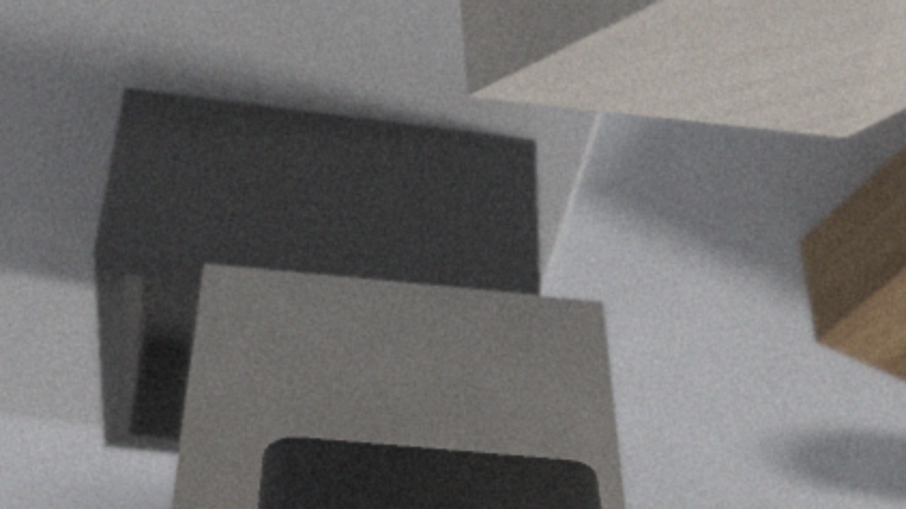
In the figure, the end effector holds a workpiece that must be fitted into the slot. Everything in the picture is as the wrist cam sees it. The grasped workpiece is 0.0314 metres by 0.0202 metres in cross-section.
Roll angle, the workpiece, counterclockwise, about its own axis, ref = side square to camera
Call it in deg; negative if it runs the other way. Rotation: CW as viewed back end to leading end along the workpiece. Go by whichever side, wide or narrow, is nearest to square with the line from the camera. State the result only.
-6
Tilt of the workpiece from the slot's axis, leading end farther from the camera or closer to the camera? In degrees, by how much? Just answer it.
5° farther
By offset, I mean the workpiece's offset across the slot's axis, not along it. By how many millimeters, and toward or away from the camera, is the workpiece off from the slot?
16.8 mm toward the camera.
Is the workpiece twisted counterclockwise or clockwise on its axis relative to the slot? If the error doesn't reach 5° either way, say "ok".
ok
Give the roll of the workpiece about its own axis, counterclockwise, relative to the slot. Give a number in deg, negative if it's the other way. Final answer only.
1
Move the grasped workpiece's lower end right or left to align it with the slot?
Left
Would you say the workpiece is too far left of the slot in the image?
No
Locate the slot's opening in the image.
x=306, y=380
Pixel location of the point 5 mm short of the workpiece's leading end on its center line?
x=390, y=412
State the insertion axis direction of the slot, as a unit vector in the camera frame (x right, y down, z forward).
[0.03, -0.85, 0.53]
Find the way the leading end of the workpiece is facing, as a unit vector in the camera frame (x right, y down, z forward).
[0.01, -0.80, 0.60]
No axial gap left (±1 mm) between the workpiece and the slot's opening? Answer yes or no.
No
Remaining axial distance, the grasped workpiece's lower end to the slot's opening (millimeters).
11.9 mm
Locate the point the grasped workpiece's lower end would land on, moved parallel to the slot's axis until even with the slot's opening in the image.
x=395, y=264
